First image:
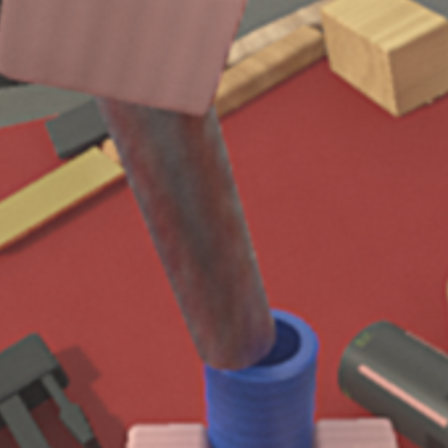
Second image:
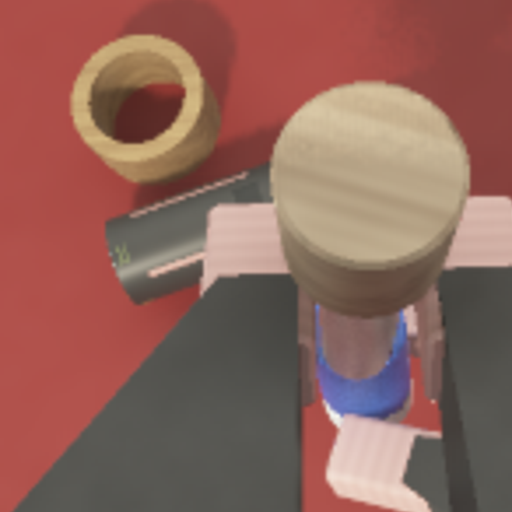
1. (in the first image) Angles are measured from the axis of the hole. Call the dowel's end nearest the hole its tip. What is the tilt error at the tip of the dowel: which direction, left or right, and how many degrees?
Right, 11.7°
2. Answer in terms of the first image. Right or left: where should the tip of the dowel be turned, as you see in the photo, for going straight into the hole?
left
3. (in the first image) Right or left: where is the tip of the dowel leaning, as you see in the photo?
right
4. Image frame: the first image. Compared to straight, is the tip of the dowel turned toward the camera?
No
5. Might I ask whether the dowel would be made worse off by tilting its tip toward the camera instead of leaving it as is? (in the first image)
No
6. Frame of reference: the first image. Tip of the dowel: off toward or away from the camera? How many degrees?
Away, 9.8°
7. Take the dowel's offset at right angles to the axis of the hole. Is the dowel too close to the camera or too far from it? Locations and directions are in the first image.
Too close
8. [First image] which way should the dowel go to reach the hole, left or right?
right
